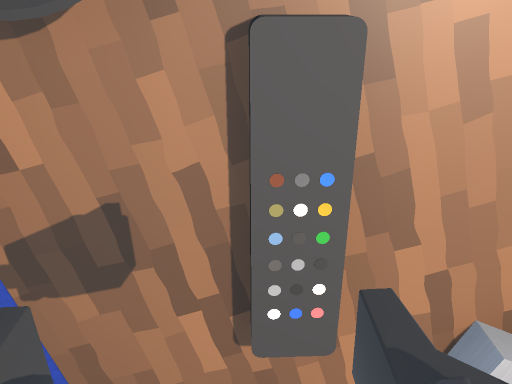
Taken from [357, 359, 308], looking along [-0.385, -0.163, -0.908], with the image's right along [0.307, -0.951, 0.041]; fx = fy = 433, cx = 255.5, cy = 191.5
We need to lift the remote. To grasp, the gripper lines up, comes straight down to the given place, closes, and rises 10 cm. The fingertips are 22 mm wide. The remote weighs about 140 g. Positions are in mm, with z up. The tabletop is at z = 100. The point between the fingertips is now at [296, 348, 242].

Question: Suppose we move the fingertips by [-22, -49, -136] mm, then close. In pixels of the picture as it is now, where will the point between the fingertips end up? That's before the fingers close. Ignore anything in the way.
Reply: [300, 201]

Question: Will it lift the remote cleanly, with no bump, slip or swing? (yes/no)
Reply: yes

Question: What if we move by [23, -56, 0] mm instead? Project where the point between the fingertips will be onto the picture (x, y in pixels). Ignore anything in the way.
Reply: [505, 314]

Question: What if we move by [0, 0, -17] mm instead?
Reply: [206, 289]

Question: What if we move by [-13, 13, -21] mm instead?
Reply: [144, 306]

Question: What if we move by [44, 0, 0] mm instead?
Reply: [273, 135]
